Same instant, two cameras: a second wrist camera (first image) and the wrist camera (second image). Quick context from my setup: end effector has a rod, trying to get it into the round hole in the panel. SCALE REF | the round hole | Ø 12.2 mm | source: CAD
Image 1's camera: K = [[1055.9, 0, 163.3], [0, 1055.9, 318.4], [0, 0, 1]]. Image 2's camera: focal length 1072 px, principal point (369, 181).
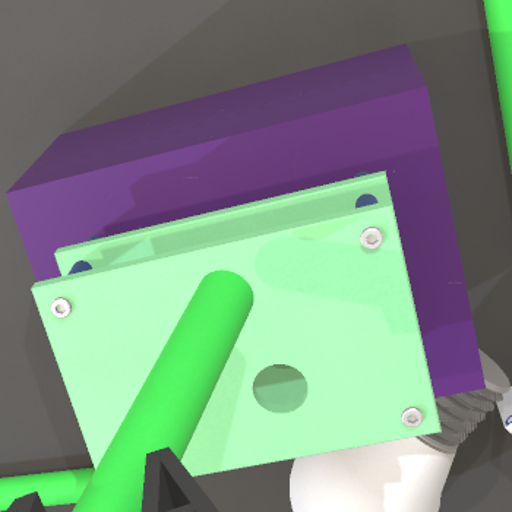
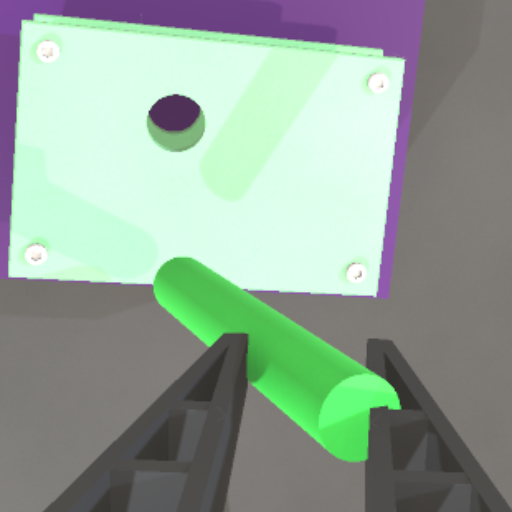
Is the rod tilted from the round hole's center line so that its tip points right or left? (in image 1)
right
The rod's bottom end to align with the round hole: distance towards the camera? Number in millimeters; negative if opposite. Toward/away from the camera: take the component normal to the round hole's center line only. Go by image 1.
-27
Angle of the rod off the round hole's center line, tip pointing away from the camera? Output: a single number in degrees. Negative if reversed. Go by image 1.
-11
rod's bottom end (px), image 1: (226, 295)
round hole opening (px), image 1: (280, 389)
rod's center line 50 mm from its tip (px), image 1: (144, 454)
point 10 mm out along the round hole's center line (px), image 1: (278, 410)
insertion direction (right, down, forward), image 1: [0.13, -0.40, 0.91]
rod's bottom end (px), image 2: (181, 284)
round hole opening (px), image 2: (176, 123)
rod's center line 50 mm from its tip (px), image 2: (262, 345)
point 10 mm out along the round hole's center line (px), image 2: (177, 131)
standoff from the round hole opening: 16 mm
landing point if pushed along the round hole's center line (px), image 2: (179, 262)
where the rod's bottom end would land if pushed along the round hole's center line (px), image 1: (231, 267)
